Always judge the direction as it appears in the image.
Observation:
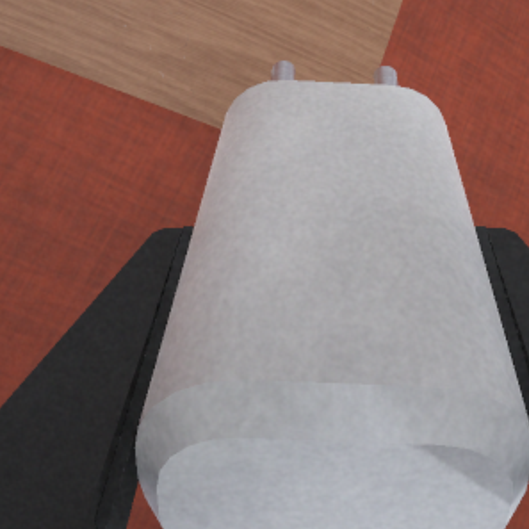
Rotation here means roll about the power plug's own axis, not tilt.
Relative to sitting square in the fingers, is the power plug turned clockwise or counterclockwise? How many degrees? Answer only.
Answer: 3° clockwise
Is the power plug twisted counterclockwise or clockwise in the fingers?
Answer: Clockwise
